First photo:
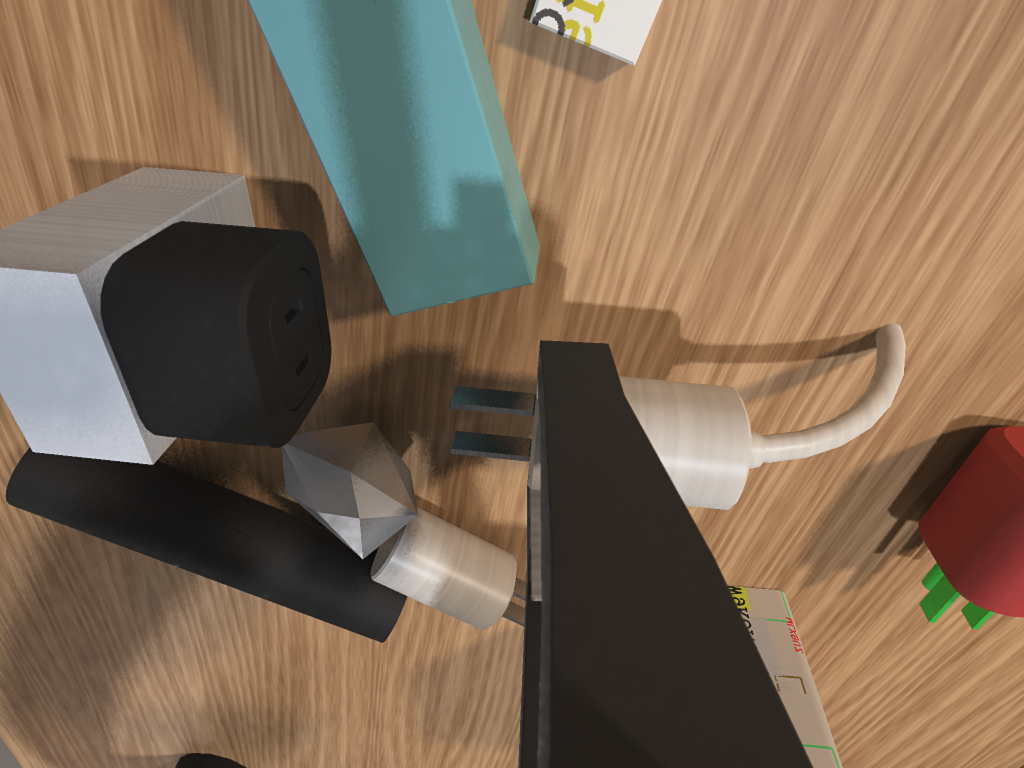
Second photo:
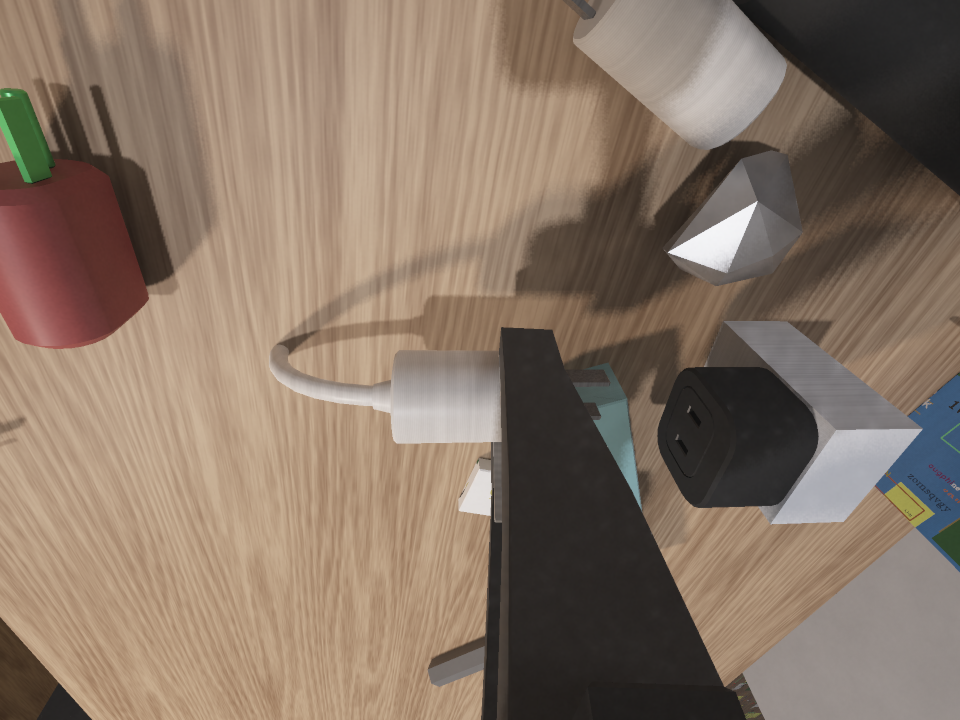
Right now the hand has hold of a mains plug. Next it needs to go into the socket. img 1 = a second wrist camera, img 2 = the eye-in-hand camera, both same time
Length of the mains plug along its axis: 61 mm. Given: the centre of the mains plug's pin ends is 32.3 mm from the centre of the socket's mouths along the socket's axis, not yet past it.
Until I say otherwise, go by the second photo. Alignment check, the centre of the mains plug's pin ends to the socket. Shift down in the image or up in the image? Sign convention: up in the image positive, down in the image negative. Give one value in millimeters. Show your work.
Leading end at (602,394), socket at (687,431)
Gap along the axis ≈ 32.3 mm
Pushed straight in, it lands at (706,394)
Its miss has a component of 37.3 px up in the image
Scale that way ≈ 3.21 px/mm
Offset = 37.3 / 3.21 = 11.6 mm
Answer: -11.6

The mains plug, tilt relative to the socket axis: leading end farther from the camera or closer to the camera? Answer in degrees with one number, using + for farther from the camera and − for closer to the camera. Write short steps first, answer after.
If it were straight, the mains plug would be seen about 70° from end-on
It's seen about 70° from end-on
Its back end leans 70 - 70 = 0°
Answer: 0

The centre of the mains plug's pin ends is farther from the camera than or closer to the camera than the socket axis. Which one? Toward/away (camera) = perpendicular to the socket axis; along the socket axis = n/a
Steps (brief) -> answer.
The second photo: leading end at (602,394), socket at (687,431)
The first photo: leading end at (452,420), socket at (299,340)
Let g be the gap along the axis, d the offset away from the second photo's camera, and s the offset downward in the second photo
s ≈ -11.6 mm
In the second photo it looks 21.9 mm out along the axis: 0.87 g + 0.5 d + 0.02 s = 21.9
In the first photo it looks 14.4 mm across the axis (down is positive): -0.97 d - 0.26 s = 14.4
Solving: g = 32.2 mm, d = -11.7 mm
Answer: Closer

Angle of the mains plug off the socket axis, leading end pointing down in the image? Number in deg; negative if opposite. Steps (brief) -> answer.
Leading end at (602,394)
50 mm back along its center line: (433,396)
If it were straight, that would be at (433,396)
The difference has a component of 0.0 px up in the image
At about 3.49 px/mm, that's 0.0 / 3.49 = 0.0 mm
Its back end leans asin(0.0 / 50) = 0° that way
Answer: 0

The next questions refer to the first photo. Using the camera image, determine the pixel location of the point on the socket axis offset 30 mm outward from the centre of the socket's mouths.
(441,353)

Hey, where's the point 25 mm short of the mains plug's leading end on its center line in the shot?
(565,431)

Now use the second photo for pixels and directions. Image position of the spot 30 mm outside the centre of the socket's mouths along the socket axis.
(598,432)

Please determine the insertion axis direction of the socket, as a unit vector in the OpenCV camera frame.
[1.00, 0.00, 0.09]

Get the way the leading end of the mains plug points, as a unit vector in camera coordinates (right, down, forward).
[1.00, 0.00, 0.09]

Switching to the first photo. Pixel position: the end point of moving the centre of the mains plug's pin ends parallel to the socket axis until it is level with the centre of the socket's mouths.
(309,405)

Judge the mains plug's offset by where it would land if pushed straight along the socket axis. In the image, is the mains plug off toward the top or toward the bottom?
Bottom

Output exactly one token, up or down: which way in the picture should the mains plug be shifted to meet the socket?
up
